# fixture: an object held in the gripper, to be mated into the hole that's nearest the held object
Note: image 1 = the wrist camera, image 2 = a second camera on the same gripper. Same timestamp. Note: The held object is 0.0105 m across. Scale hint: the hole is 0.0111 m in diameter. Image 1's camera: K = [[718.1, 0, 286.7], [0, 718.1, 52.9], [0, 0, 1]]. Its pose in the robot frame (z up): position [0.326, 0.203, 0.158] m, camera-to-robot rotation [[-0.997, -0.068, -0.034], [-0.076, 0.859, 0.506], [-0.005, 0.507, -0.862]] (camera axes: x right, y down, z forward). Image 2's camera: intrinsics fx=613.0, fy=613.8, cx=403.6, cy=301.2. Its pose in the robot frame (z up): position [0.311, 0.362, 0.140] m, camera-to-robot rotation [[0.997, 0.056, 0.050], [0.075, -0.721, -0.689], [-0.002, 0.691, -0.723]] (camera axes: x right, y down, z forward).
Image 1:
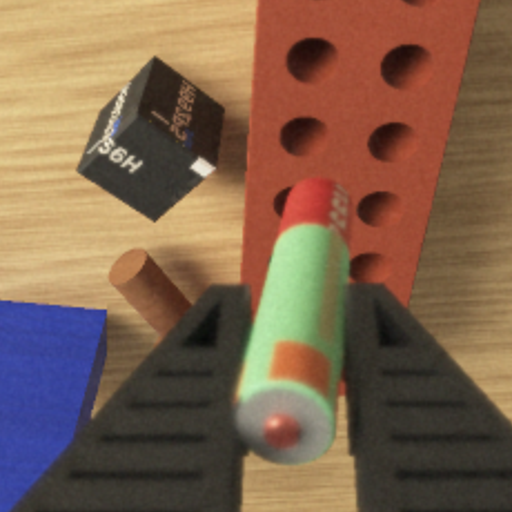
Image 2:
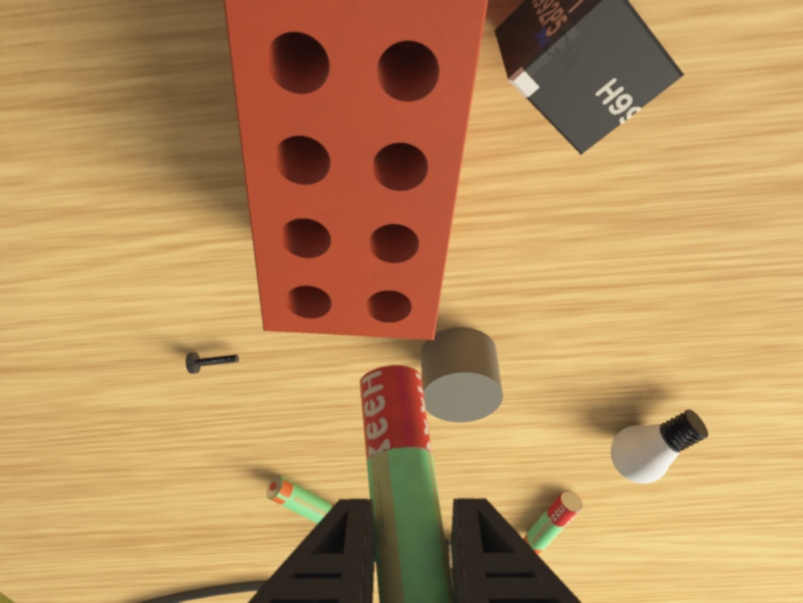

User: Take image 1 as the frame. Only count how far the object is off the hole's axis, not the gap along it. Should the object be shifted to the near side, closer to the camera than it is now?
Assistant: Yes
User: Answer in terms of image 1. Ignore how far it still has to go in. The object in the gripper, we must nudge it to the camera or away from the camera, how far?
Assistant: To the camera, 3 mm.
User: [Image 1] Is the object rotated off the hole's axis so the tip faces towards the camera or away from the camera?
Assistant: away
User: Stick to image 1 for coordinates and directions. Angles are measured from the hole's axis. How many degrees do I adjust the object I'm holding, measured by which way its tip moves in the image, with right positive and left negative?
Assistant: -6°
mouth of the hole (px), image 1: [313, 61]
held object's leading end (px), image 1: [320, 206]
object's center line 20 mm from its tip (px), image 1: [307, 282]
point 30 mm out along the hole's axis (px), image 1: [317, 153]
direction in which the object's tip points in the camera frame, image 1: [0.13, -0.29, 0.95]
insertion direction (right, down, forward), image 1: [0.01, -0.51, 0.86]
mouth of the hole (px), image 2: [394, 244]
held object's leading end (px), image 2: [389, 377]
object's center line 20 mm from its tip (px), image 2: [403, 495]
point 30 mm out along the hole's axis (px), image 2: [391, 345]
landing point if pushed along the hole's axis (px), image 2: [393, 234]
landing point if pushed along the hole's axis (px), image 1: [313, 72]
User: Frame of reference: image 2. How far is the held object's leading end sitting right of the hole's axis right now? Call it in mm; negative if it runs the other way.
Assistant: 0
